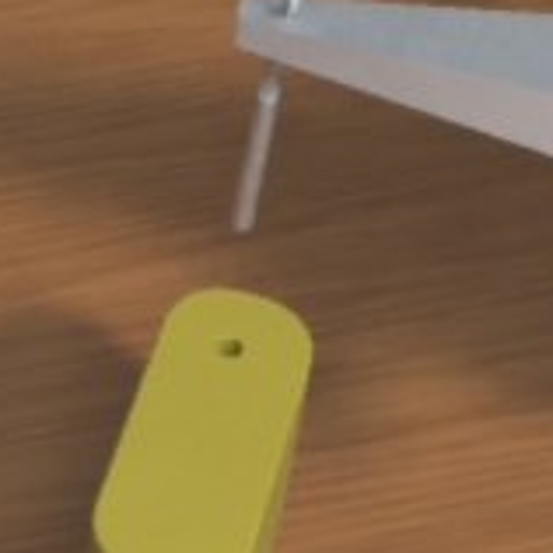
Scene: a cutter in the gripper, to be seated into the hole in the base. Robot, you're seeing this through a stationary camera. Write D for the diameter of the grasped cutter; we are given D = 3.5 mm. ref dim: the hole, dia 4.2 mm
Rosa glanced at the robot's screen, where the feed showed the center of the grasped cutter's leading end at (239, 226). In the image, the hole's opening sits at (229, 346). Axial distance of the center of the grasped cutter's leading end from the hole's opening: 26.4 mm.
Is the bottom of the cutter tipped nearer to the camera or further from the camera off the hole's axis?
Nearer
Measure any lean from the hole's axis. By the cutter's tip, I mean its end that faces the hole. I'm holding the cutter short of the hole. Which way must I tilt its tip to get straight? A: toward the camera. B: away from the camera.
B
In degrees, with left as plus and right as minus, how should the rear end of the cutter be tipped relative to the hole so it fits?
+2°
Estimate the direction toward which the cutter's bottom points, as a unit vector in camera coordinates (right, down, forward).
[-0.16, 0.92, 0.36]
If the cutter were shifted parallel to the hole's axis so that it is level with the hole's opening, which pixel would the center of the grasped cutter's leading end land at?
(220, 346)
